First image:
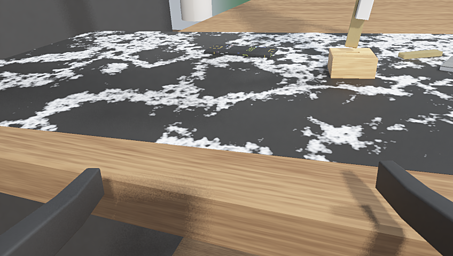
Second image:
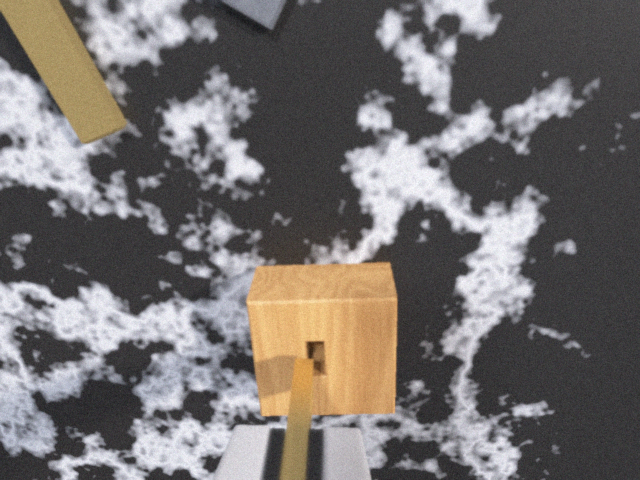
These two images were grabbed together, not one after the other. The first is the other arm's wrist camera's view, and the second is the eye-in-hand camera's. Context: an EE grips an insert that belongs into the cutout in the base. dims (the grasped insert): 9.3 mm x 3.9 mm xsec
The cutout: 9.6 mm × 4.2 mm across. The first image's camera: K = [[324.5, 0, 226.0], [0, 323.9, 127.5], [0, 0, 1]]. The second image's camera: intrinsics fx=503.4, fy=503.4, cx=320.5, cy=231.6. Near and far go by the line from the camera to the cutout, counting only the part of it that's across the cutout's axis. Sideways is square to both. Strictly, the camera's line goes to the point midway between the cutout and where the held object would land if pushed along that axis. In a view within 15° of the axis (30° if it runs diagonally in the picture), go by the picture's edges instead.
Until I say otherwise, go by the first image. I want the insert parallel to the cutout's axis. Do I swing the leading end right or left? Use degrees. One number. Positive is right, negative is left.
7
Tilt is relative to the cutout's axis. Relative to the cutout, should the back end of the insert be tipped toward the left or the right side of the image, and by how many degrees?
Toward the left side, 7 degrees
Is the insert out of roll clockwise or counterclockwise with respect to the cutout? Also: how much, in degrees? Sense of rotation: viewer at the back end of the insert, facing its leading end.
3° clockwise
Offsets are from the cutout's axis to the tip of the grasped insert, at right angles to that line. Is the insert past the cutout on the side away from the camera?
Yes
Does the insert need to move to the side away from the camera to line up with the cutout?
No
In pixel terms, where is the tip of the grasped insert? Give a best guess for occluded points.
(350,47)
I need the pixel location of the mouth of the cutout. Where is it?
(352,52)
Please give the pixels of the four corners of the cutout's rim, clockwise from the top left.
(346,51), (358,51), (359,52), (346,52)
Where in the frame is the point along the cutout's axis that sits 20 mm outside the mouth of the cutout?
(356,26)
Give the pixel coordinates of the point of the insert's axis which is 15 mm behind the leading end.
(355,28)
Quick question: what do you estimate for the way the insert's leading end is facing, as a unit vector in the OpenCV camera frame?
[-0.07, 0.87, 0.48]
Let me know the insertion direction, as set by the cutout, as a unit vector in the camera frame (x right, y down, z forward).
[0.05, 0.89, 0.46]
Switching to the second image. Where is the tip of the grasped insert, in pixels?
(304,375)
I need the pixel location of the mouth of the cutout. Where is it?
(315,359)
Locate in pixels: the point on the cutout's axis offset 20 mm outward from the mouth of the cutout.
(311,429)
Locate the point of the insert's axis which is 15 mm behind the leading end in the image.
(300,421)
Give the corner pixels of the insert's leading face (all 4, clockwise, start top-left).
(298,359), (310,359), (310,391), (298,391)
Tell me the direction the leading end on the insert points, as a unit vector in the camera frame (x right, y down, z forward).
[0.02, -0.31, 0.95]
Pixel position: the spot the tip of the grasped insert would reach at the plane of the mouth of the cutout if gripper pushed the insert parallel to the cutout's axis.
(305,365)
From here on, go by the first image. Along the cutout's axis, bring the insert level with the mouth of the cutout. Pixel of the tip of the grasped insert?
(350,51)
